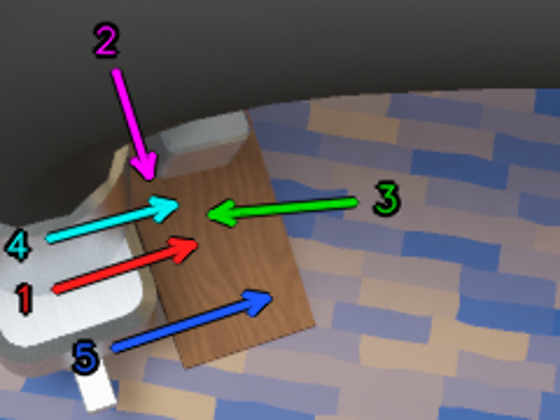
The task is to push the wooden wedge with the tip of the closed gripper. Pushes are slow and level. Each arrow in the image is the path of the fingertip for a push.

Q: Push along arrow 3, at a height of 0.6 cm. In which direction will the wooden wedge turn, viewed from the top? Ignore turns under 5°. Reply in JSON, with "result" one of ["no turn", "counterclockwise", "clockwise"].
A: {"result": "no turn"}
